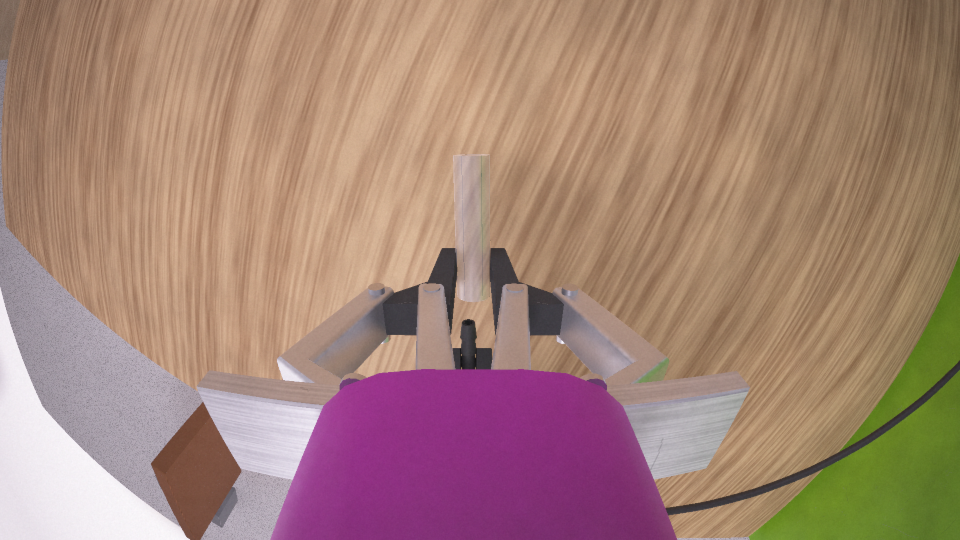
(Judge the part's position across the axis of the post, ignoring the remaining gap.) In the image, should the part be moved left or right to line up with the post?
Left
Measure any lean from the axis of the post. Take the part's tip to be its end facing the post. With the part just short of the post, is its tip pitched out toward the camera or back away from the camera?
Out toward the camera
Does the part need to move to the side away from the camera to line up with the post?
No
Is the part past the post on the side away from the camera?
Yes
